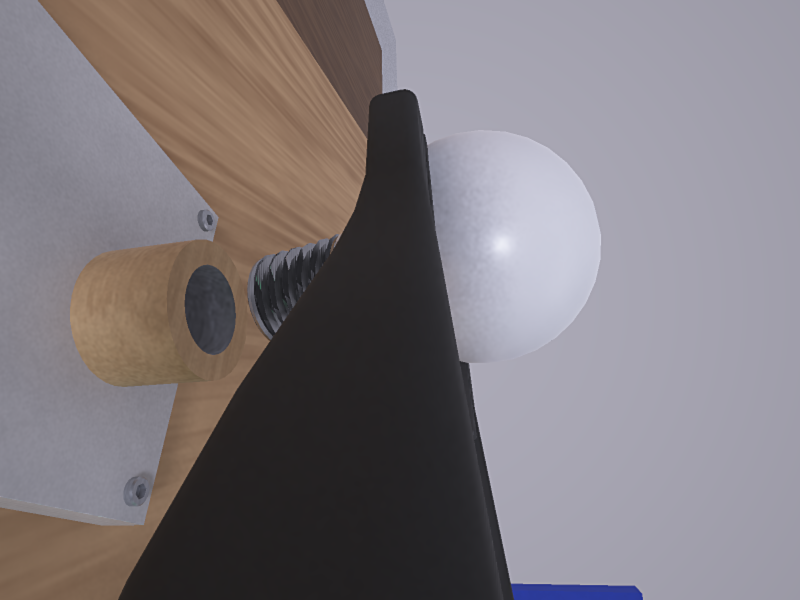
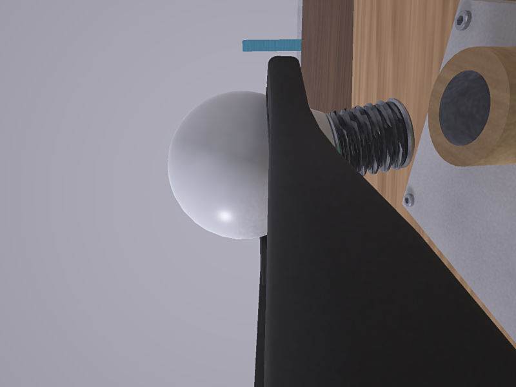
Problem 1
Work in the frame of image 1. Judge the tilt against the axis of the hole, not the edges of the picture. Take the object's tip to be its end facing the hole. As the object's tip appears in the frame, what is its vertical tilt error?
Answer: Tip tilted down
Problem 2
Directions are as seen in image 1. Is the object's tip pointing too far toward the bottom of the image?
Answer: Yes
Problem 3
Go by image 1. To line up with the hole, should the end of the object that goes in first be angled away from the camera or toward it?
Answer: toward
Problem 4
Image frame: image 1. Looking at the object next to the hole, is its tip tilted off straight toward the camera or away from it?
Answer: Its tip is tilted off away from the camera.
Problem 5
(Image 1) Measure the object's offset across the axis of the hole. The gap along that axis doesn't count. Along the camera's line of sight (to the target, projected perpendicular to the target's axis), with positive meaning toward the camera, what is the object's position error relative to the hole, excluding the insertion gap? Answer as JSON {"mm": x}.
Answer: {"mm": 5.1}
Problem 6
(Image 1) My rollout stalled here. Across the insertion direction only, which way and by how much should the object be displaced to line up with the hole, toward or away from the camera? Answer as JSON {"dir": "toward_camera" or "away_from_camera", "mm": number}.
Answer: {"dir": "away_from_camera", "mm": 5.1}
